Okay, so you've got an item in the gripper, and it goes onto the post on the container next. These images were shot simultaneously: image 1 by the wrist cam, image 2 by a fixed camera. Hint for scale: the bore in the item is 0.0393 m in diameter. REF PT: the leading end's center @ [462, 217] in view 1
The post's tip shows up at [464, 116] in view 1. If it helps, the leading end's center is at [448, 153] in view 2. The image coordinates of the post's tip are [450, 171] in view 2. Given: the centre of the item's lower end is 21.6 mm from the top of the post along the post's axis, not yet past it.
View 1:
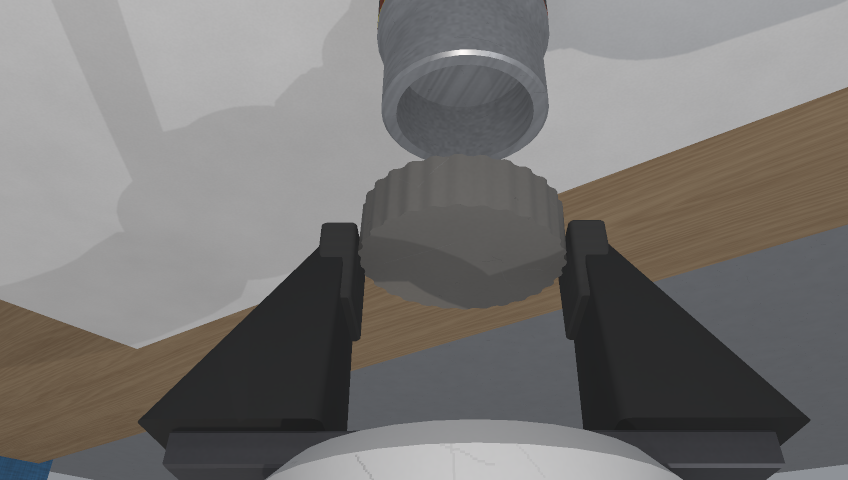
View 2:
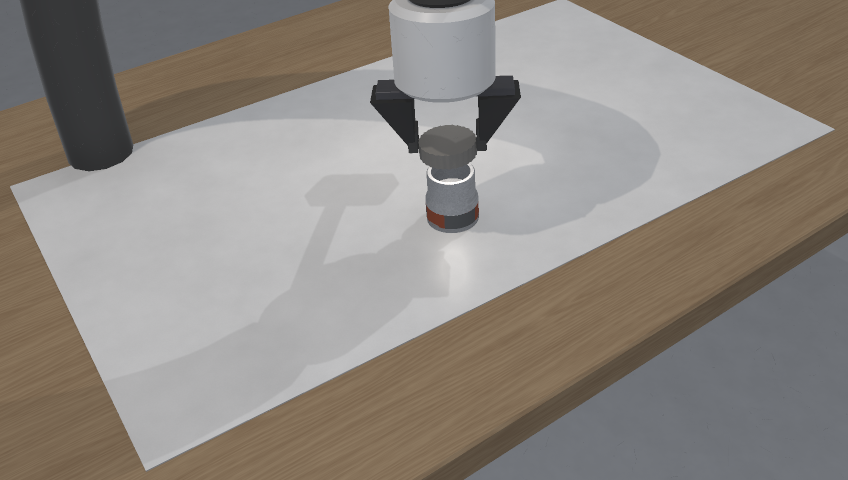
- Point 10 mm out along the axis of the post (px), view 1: [465, 151]
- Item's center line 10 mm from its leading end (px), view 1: [461, 257]
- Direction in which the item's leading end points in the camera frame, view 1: [0.04, -0.85, 0.53]
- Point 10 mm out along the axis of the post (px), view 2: [450, 160]
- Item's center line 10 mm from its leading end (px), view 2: [447, 141]
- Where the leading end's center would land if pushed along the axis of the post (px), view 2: [449, 177]
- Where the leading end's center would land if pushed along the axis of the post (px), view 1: [460, 140]

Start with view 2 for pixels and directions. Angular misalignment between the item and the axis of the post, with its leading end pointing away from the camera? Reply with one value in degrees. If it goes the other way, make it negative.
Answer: 0

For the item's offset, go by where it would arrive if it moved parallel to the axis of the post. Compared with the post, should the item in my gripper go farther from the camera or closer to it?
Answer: It should go farther from the camera.

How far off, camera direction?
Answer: 8.3 mm too close to the camera.

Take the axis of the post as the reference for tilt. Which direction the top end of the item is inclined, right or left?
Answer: It is inclined to the left.

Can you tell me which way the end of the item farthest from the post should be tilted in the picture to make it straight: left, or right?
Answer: Right

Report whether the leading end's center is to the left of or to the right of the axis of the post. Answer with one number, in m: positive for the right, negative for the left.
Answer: -0.0011

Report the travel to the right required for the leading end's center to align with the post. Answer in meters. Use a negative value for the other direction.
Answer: 0.0011

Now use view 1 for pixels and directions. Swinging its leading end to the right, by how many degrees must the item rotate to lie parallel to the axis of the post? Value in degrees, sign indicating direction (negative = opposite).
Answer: -2
